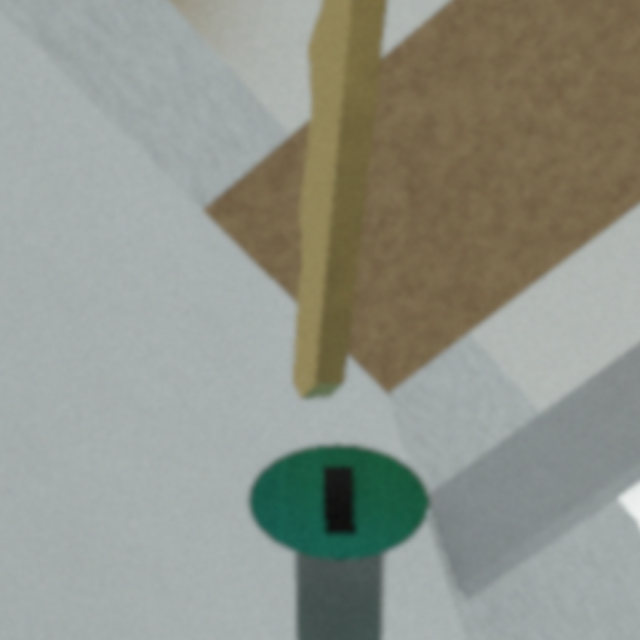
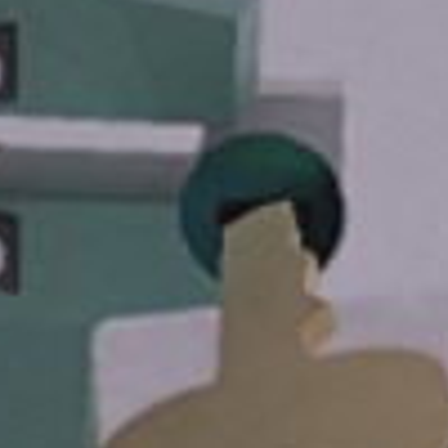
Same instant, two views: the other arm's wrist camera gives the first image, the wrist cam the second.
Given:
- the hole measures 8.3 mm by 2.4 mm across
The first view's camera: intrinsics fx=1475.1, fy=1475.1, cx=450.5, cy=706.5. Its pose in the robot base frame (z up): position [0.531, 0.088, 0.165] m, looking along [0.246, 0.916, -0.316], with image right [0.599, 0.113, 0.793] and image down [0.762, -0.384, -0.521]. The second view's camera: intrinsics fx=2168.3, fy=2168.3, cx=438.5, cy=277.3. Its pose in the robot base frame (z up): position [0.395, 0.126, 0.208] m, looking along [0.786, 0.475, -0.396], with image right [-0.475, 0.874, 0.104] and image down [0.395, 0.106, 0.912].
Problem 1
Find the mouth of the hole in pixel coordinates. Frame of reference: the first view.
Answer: (339, 500)
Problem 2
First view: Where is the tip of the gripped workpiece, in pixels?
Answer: (311, 389)
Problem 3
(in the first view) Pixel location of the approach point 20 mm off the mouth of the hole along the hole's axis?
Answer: (340, 269)
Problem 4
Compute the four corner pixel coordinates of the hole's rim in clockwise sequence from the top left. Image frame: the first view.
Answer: (323, 466), (353, 466), (356, 534), (323, 534)
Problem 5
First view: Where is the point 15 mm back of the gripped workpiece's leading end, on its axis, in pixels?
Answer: (329, 196)
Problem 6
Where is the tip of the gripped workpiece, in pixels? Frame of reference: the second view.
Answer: (278, 216)
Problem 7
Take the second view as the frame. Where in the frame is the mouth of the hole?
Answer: (262, 213)
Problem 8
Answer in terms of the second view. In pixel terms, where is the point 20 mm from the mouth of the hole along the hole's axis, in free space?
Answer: (249, 279)
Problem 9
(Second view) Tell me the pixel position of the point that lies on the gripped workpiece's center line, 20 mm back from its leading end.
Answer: (279, 311)
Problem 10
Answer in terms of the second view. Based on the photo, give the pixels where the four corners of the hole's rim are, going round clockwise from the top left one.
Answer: (213, 197), (312, 201), (312, 229), (213, 226)
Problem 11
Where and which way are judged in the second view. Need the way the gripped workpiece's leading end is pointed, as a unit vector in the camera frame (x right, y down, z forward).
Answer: [-0.07, -0.36, 0.93]
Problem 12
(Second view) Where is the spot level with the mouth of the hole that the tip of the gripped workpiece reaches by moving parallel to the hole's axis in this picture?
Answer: (283, 190)
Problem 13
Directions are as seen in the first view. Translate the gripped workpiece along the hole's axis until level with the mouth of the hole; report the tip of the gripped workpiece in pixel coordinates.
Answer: (312, 486)
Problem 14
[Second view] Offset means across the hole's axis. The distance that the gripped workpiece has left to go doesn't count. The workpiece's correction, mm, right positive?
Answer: -1.7 mm
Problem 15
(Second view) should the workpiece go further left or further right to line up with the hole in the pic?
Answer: further left
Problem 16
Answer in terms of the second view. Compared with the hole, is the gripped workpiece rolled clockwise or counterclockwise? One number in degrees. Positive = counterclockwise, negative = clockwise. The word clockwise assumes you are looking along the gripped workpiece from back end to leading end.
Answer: +15
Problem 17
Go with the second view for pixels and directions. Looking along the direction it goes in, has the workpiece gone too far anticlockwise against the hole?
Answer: Yes
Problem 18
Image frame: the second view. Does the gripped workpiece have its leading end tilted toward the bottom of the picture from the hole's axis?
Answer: no
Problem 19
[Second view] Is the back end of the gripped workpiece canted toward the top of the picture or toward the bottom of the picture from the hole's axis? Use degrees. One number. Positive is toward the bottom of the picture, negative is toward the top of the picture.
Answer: +5
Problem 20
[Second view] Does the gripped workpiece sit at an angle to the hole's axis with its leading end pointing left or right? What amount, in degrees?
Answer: 3 degrees left
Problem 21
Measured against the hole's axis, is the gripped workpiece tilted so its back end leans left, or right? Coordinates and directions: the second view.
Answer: right
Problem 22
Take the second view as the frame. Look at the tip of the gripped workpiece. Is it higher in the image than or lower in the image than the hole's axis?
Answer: higher
